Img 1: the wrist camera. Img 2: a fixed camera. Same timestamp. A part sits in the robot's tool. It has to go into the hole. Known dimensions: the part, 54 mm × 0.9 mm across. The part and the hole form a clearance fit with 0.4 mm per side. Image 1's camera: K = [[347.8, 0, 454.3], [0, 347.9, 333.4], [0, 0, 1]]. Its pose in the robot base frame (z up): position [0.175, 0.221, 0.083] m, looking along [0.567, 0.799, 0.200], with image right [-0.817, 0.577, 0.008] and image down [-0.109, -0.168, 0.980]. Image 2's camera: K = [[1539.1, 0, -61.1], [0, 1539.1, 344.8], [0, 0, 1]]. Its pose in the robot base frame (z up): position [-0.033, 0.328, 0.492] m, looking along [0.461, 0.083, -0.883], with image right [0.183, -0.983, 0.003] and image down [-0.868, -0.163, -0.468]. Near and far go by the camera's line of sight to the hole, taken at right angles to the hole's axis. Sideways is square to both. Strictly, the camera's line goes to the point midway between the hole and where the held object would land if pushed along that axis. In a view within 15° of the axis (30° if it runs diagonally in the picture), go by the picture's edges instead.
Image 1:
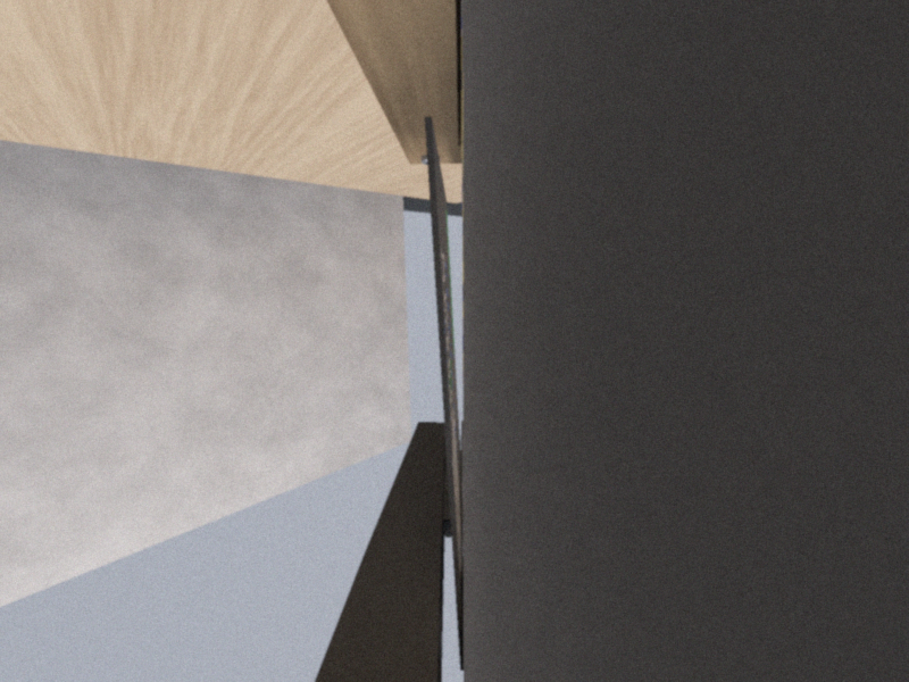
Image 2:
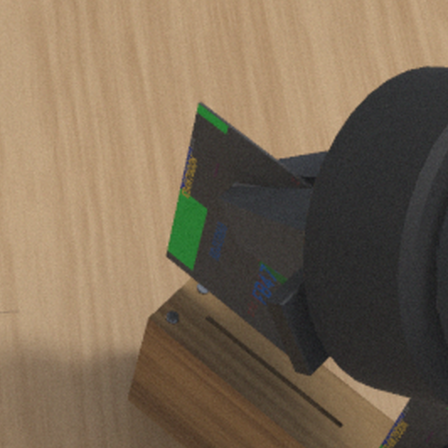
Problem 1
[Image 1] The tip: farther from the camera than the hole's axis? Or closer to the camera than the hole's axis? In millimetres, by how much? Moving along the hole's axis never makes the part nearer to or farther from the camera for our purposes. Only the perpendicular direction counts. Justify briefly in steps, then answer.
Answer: Image 1: tip at [439, 172], hole at [463, 76]
Image 2: tip at [230, 307], hole at [273, 370]
Let g be the gap along the axis, d the offset away from image 1's camera, and s the offset to the right in image 1
s ≈ -3.9 mm
In image 1 it looks 15.1 mm out along the axis: 0.91 g + 0.42 d + 0.02 s = 15.1
In image 2 it looks -19.9 mm across the axis (right is positive): -0.94 d - 0.35 s = -19.9
Solving: g = 6.2 mm, d = 22.6 mm
Final answer: Farther, 22.6 mm
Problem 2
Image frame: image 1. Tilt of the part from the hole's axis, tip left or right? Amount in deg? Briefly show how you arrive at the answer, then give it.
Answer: Tip at [439, 172]
50 mm back along its center line: [453, 409]
If it were straight, that would be at [443, 409]
The difference has a component of 10.3 px right
At about 4.42 px/mm, that's 10.3 / 4.42 = 2.3 mm
Its tail end leans asin(2.3 / 50) = 3° that way, so its tip points left
Final answer: Left, 3°
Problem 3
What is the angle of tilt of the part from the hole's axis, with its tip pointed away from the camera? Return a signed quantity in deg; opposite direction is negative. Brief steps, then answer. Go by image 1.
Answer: If it were straight, the part would be seen about 77° from end-on
It's seen about 76° from end-on
Its tail end leans 77 - 76 = 1° closer to the camera, so its tip points farther from the camera
Final answer: +1
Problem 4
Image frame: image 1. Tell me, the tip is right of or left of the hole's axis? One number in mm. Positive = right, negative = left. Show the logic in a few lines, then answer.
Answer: Tip at [439, 172], hole at [463, 76]
Gap along the axis ≈ 6.2 mm
Pushed straight in, it lands at [439, 138]
Its miss has a component of 24.0 px left
Scale that way ≈ 6.16 px/mm
Offset = 24.0 / 6.16 = 3.9 mm
Final answer: -3.9
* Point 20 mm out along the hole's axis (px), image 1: [463, 235]
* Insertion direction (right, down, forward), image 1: [-0.01, -0.98, -0.20]
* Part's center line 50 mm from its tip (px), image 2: [255, 228]
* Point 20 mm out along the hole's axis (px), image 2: [285, 340]
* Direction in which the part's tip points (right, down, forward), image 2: [0.03, 0.44, 0.90]
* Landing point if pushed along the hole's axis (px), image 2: [227, 317]
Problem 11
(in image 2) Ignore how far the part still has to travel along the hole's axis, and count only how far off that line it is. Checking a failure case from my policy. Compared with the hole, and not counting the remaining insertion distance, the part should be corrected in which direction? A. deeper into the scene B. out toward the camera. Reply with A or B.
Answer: B
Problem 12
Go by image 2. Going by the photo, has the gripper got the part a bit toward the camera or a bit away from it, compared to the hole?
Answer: A bit away from the camera, 12.5 mm.
